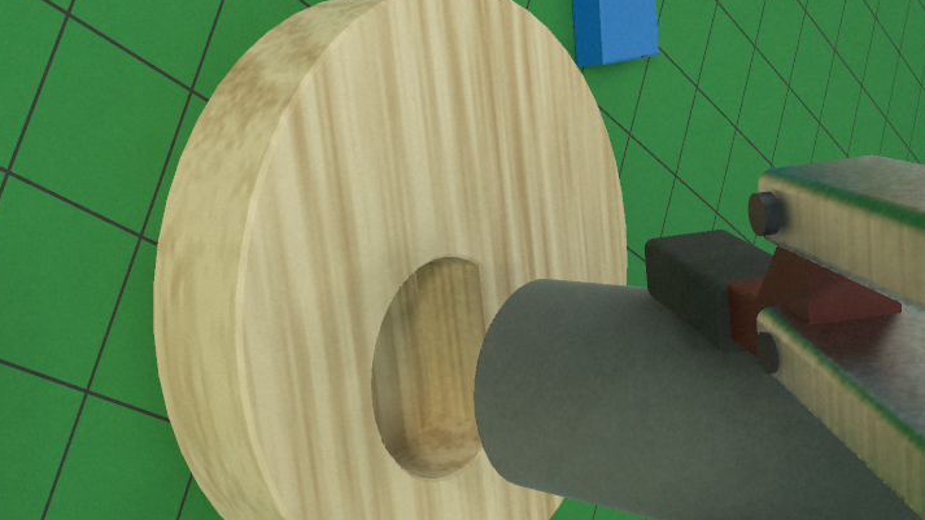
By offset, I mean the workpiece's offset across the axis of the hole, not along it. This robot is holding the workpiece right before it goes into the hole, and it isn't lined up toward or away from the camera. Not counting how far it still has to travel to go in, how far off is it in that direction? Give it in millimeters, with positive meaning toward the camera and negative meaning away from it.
-1.4 mm

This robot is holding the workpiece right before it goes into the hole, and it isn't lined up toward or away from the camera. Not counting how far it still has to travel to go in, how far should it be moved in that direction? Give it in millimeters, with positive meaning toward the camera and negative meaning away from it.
+1.4 mm
